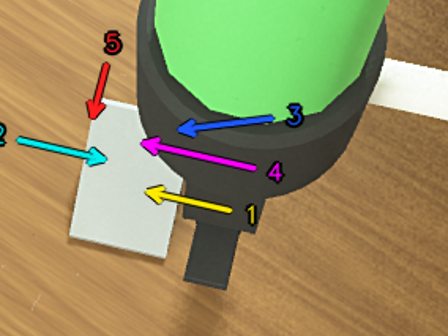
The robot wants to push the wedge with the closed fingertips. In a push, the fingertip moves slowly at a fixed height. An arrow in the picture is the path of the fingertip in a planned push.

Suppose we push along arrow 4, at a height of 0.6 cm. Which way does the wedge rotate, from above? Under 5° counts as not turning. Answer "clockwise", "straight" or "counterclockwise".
counterclockwise
